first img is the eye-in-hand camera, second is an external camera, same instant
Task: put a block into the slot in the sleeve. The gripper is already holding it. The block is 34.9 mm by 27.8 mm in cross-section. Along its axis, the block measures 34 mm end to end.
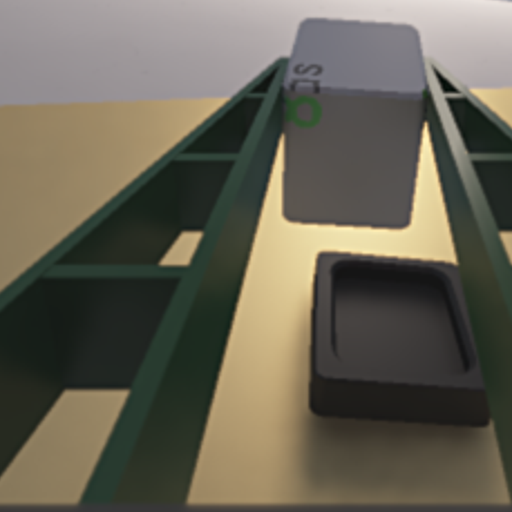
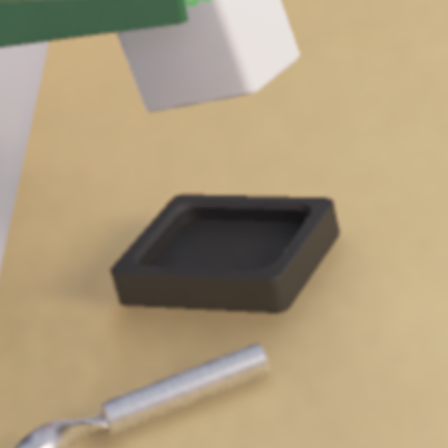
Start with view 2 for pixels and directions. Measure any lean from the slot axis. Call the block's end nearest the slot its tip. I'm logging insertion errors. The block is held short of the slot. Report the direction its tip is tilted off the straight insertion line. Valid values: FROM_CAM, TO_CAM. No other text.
TO_CAM
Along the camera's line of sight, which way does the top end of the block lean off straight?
Away from the camera
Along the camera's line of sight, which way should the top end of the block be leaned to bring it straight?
Toward the camera
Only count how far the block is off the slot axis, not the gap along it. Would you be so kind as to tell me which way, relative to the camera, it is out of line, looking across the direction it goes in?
Away from the camera
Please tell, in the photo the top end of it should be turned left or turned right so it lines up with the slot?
right
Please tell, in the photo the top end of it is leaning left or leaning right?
left
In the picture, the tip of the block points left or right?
right
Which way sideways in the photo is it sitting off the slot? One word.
right
